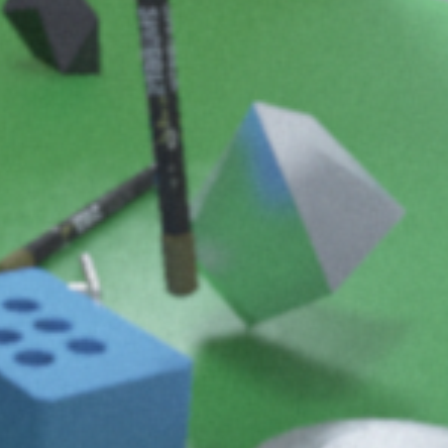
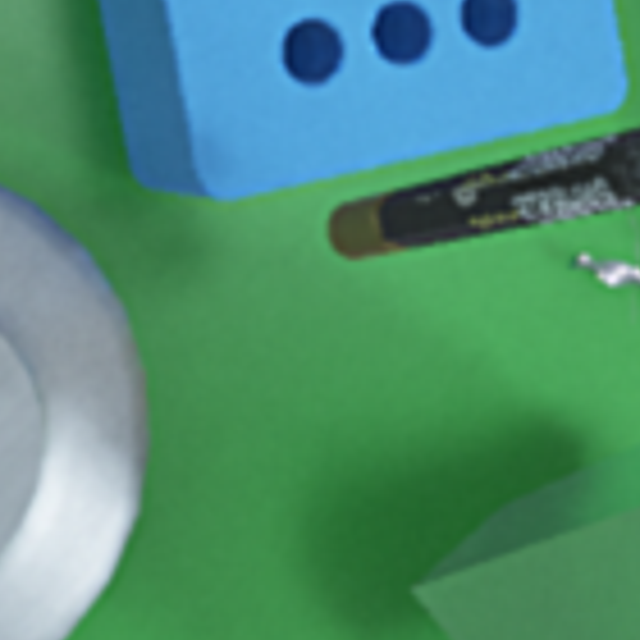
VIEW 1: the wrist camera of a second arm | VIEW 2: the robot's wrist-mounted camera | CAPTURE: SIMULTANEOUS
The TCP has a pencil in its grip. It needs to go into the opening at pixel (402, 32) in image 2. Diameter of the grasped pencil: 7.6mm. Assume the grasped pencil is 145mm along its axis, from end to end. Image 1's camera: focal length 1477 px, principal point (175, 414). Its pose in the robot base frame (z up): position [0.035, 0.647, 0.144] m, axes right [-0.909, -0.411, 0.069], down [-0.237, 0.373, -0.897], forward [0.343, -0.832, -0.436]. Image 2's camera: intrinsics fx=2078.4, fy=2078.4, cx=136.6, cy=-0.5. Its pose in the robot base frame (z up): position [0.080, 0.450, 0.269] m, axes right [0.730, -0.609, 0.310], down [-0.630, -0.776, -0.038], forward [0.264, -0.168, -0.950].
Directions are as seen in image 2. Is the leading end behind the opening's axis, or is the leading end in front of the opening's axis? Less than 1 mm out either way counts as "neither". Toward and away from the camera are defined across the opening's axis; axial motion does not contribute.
in front
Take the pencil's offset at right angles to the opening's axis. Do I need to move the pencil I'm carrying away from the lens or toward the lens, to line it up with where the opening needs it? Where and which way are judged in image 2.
I need to move it away from the lens.
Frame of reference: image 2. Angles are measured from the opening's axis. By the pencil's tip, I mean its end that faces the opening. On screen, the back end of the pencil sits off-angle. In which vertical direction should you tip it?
Down
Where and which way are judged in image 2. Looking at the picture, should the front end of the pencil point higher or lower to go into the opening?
higher
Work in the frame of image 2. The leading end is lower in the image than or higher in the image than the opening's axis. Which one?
lower
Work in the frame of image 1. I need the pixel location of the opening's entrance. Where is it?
(53, 324)
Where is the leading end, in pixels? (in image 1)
(182, 292)
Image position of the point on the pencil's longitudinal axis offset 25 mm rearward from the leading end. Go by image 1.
(171, 184)
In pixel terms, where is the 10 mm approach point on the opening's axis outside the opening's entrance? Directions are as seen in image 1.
(54, 282)
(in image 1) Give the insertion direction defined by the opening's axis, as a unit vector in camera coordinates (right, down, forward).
[-0.07, 0.90, 0.44]
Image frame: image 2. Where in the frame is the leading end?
(350, 231)
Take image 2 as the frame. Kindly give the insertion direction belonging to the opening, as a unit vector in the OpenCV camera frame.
[-0.31, 0.04, 0.95]
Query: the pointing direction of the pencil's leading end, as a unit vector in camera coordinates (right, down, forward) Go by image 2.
[-0.35, 0.20, 0.92]
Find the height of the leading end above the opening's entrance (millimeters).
9.3 mm
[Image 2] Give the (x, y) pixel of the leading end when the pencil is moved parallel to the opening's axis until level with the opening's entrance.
(321, 226)
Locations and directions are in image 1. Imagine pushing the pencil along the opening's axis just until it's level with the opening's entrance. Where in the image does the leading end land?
(179, 332)
